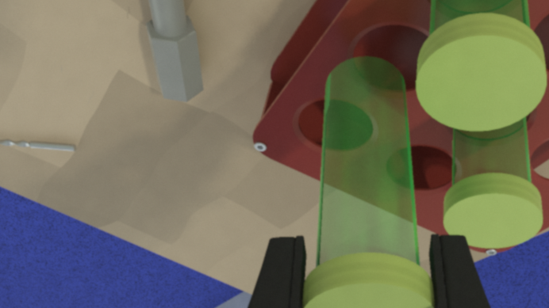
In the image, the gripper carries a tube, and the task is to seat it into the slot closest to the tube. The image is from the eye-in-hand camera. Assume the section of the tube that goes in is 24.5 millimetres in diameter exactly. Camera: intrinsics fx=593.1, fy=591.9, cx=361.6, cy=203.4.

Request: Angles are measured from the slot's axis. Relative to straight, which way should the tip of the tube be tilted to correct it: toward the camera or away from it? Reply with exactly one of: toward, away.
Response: toward
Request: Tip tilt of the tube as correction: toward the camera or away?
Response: As correction, the tip should be tilted 5° toward the camera.
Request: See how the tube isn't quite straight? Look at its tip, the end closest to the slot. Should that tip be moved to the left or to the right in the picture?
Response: Right
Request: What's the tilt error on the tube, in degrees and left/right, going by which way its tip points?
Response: 6° left
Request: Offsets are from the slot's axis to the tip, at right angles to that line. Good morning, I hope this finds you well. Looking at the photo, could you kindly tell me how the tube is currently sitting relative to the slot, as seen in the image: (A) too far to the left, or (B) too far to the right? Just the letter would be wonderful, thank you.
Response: A
